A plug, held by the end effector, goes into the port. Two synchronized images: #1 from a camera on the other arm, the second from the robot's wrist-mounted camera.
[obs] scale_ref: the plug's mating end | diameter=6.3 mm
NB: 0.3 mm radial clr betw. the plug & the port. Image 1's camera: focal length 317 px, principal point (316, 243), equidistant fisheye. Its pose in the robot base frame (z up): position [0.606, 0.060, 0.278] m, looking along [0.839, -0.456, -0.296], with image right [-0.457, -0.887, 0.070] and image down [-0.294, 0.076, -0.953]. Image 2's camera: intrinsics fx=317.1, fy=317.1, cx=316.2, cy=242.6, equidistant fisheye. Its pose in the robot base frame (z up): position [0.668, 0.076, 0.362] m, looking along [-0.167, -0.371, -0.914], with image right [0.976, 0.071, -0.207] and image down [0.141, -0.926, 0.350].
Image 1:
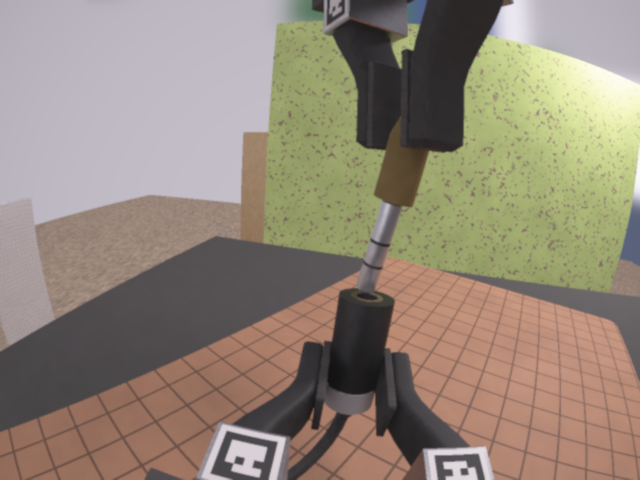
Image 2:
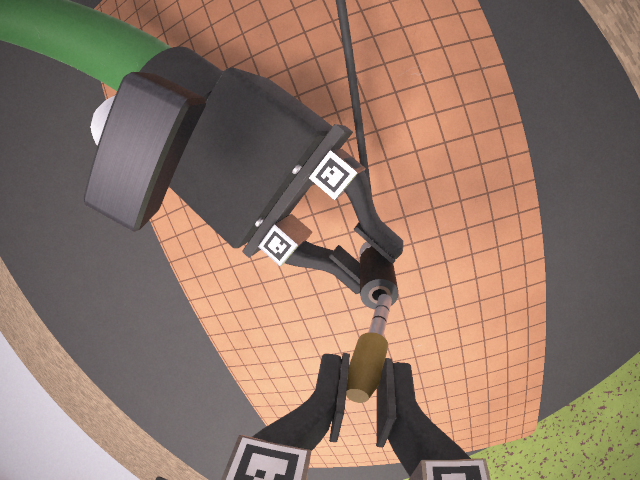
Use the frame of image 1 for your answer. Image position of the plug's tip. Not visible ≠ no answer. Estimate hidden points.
(364, 290)
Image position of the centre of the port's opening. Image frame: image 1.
(367, 296)
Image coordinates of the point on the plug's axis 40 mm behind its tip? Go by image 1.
(402, 167)
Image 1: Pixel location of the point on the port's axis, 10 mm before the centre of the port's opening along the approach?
(372, 265)
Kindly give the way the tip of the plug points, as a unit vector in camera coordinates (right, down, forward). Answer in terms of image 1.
[-0.23, 0.91, 0.33]
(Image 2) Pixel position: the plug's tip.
(385, 298)
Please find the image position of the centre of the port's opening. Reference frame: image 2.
(379, 295)
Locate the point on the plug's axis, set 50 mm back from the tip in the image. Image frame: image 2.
(361, 383)
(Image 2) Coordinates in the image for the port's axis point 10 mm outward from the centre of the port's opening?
(380, 308)
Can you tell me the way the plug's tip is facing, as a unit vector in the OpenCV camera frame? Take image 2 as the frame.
[0.33, -0.44, 0.84]
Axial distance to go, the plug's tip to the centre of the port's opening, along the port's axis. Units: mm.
1.2 mm
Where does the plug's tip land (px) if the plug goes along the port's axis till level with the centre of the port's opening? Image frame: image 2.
(385, 296)
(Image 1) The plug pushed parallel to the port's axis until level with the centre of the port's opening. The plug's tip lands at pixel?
(363, 293)
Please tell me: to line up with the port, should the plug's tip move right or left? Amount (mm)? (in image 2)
left, 2.5 mm
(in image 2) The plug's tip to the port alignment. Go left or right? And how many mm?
left, 2.5 mm
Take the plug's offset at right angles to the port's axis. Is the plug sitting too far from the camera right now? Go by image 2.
Yes
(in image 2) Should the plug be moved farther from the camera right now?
No
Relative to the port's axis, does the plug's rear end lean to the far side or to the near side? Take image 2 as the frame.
near side
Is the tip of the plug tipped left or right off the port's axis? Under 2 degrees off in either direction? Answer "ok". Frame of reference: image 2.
right
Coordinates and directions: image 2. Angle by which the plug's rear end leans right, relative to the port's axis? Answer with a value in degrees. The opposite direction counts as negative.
-13
